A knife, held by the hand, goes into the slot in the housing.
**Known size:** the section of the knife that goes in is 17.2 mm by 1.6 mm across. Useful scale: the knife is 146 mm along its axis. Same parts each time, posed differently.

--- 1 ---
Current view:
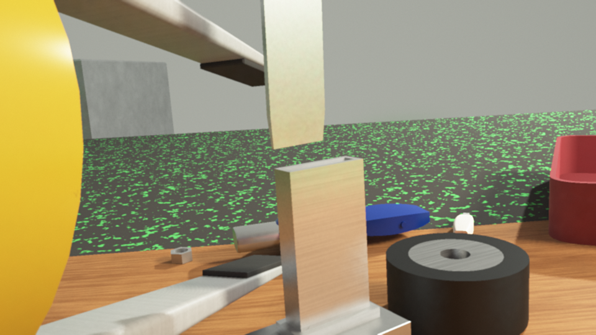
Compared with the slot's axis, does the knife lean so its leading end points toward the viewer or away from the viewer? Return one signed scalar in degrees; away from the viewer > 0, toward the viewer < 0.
2

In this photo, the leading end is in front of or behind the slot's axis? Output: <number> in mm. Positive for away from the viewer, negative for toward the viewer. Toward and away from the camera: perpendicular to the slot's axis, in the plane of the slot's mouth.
-4.9

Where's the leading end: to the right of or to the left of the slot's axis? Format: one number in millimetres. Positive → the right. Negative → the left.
-5.2
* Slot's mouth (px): (319, 163)

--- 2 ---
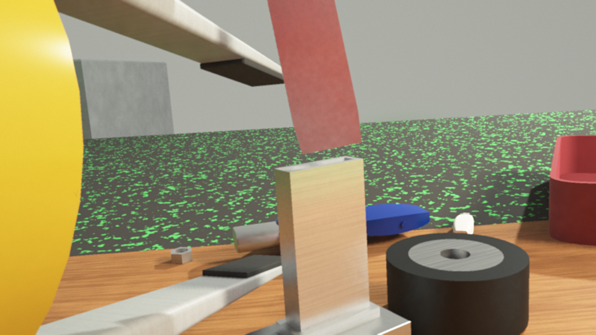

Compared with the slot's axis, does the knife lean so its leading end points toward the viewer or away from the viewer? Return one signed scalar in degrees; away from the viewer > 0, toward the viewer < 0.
-11

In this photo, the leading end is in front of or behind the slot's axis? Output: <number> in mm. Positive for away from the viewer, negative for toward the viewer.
-1.8

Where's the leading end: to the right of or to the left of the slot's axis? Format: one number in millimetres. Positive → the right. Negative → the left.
3.5
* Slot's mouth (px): (319, 163)

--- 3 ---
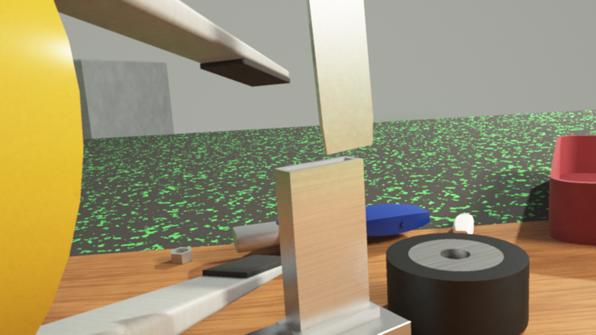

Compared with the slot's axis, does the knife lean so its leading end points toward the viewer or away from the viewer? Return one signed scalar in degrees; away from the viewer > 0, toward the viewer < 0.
1

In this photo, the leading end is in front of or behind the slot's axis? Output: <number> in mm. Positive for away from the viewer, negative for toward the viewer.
6.0

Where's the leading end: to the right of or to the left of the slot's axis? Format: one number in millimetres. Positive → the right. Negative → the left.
8.3
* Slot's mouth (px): (319, 163)

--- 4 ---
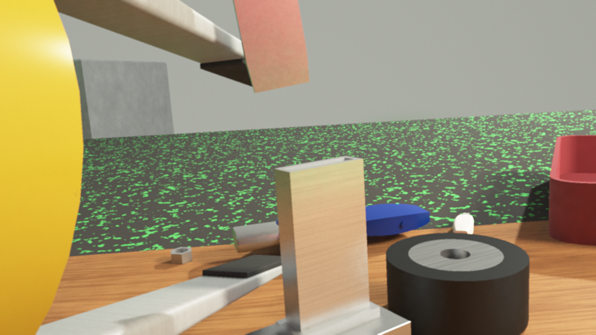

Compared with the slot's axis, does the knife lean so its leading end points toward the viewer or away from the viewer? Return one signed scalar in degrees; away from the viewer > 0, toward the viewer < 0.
2

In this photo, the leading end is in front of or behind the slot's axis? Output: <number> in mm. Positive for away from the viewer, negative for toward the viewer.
9.1

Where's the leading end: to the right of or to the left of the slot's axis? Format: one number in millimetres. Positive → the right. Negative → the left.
-8.7
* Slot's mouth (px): (319, 163)

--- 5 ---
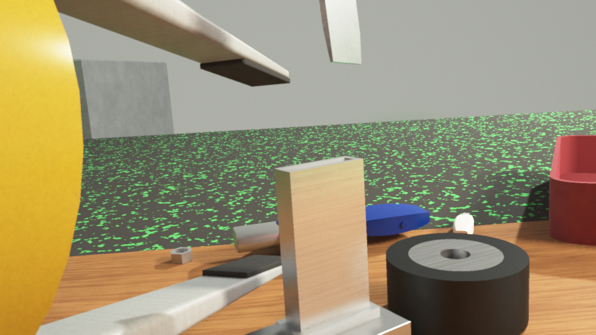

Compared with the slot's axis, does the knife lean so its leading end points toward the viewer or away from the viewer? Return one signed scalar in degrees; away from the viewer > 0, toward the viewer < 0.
-6

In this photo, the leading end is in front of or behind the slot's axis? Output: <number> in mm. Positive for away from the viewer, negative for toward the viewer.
-4.7

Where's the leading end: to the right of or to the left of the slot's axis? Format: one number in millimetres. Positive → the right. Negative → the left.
8.3
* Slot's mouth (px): (319, 163)

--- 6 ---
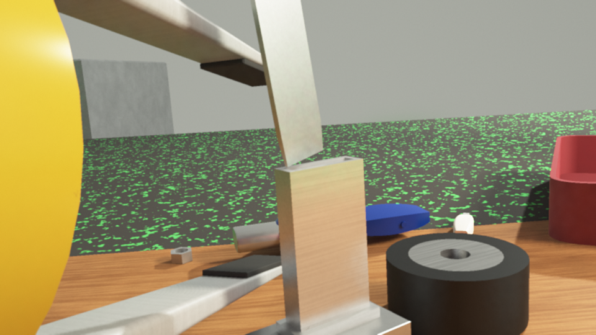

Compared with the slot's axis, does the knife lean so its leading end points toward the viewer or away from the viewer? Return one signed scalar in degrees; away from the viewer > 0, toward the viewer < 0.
4

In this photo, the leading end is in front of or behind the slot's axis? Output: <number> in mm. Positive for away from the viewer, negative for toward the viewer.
0.7

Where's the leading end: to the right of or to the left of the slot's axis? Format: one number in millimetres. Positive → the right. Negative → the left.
-3.7
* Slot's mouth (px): (319, 163)

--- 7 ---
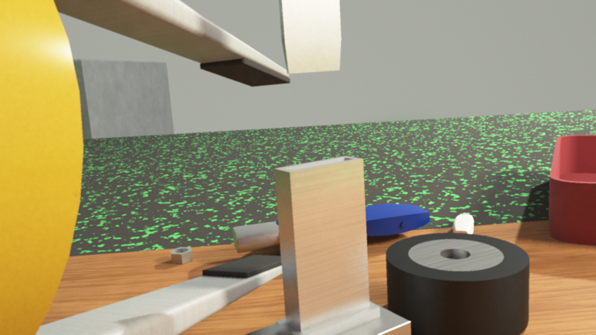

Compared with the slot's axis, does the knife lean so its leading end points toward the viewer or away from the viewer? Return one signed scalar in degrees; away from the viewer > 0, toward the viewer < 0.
0

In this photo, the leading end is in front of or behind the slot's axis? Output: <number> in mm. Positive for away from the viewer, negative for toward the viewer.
0.0

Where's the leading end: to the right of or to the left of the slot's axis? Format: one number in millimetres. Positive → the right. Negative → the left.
0.0
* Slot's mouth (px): (319, 163)

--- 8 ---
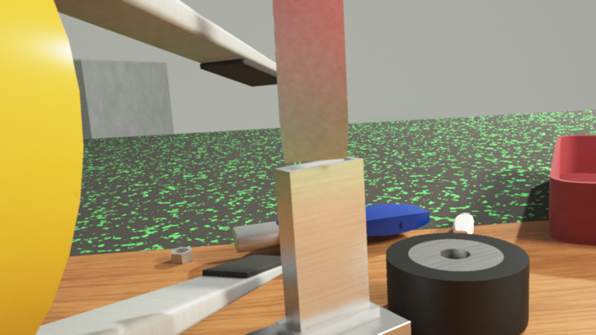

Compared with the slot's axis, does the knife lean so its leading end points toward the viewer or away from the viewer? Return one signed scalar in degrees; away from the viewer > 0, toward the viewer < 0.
-2

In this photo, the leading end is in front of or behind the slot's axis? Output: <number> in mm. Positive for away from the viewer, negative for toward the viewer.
-5.7

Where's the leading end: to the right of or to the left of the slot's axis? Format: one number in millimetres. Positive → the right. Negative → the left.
-0.9
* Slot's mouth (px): (319, 163)
